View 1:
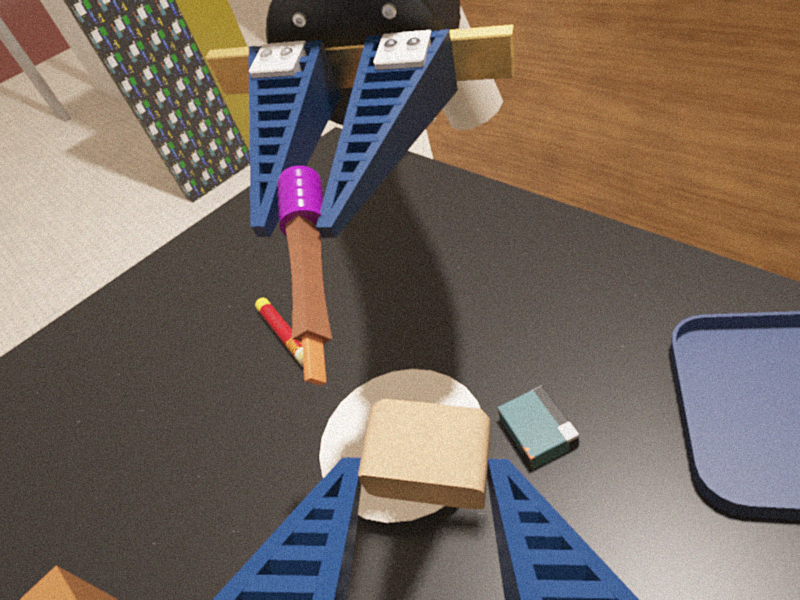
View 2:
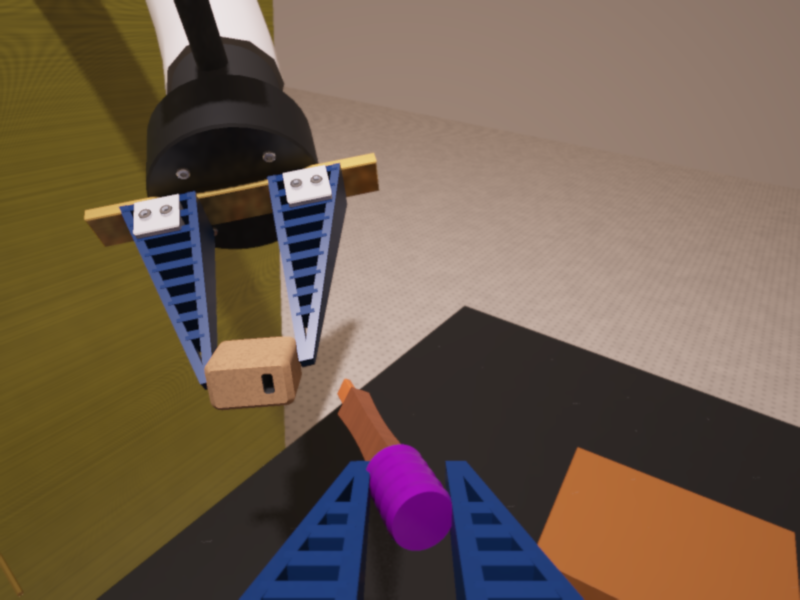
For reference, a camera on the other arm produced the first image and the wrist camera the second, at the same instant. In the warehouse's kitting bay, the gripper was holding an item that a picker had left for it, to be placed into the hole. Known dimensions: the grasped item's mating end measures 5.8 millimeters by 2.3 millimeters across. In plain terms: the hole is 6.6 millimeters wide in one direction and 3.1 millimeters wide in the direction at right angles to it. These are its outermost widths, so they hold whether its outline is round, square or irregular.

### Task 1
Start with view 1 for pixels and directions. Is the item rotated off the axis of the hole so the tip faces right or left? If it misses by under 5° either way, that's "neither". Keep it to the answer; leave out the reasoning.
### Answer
Right
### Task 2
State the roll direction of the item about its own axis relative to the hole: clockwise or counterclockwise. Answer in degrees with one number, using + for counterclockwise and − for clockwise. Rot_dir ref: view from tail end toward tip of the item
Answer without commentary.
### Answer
-32
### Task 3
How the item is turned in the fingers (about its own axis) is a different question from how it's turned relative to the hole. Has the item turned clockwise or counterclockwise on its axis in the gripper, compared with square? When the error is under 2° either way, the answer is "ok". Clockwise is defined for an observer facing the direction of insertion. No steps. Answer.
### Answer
Clockwise
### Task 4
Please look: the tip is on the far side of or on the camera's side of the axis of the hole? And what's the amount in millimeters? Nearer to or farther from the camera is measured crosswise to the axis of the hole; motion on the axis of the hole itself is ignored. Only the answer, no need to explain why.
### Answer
Far side, 6.9 mm
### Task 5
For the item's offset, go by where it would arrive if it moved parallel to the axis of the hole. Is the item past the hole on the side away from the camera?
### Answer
Yes
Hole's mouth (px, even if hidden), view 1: (406, 411)
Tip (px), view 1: (315, 381)
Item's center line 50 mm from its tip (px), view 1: (303, 229)
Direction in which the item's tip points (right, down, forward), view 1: [0.15, 0.84, -0.52]
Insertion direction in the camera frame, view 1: [-0.16, 0.83, -0.54]
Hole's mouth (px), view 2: (268, 383)
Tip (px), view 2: (343, 387)
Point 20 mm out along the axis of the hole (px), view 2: (254, 416)
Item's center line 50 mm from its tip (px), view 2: (392, 469)
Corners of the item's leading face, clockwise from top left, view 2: (344, 377), (350, 379), (342, 396), (336, 394)
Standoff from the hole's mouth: 5.6 mm
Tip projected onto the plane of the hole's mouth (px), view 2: (344, 378)
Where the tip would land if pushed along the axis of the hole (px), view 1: (310, 402)
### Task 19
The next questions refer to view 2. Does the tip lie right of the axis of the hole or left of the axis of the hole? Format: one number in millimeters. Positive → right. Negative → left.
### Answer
23.0
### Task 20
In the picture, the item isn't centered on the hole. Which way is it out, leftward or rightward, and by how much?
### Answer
Rightward, 23.0 mm
